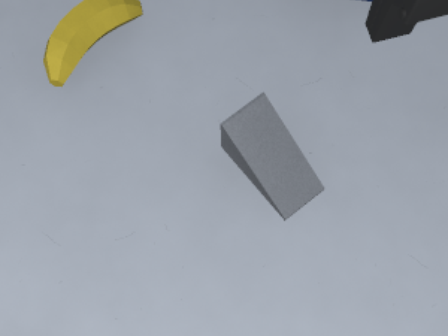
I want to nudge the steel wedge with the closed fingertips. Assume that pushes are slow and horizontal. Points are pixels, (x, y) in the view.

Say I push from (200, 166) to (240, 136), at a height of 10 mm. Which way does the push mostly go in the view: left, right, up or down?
right

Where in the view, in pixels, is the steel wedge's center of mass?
(264, 150)

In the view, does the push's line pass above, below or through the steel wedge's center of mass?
Above it

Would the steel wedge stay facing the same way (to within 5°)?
No.
